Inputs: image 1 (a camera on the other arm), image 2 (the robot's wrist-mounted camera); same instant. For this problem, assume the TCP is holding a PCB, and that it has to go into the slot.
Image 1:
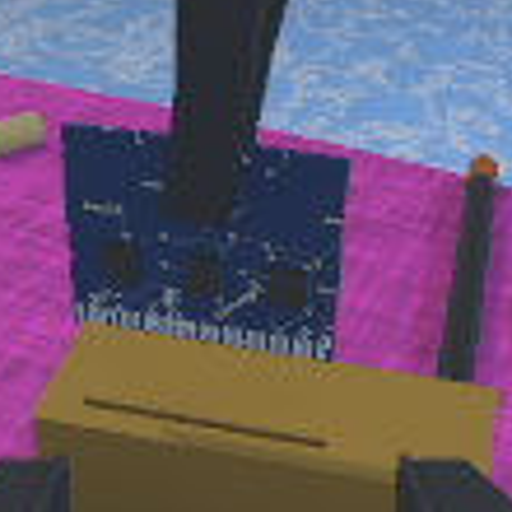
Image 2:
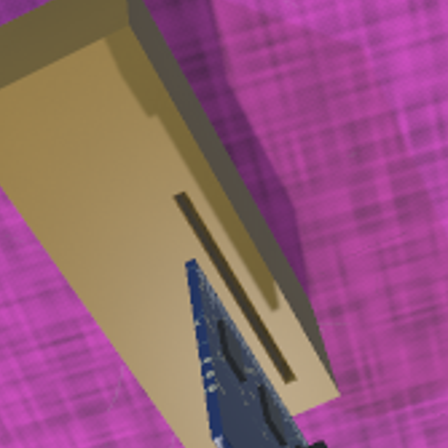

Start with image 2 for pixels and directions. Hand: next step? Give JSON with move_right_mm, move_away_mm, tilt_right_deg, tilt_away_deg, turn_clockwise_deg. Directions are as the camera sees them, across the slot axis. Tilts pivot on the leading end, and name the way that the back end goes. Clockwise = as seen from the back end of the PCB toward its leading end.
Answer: {"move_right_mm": 0.1, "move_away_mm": -0.1, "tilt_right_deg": 0, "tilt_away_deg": 0, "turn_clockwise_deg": 0}
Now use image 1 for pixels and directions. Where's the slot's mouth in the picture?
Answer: (201, 421)
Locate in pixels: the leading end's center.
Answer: (200, 338)
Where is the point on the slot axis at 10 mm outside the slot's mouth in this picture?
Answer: (201, 379)
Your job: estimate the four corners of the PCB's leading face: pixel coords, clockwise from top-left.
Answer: (79, 316), (330, 357), (329, 363), (76, 321)
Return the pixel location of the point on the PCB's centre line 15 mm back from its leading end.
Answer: (200, 265)
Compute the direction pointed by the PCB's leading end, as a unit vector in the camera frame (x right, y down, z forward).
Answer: [-0.02, 0.75, 0.66]
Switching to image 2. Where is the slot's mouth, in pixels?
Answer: (238, 293)
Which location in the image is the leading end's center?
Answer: (253, 363)
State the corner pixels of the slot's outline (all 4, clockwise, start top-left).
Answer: (174, 197), (184, 192), (295, 379), (286, 383)
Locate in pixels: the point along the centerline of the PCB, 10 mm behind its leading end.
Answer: (262, 404)
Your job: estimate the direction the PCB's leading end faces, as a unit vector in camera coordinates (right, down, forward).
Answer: [-0.11, -0.51, 0.85]
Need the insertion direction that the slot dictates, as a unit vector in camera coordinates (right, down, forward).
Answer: [-0.11, -0.51, 0.85]
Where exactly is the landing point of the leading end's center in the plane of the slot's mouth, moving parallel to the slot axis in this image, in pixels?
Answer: (238, 294)
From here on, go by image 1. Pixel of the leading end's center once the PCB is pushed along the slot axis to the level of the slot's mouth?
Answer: (201, 421)
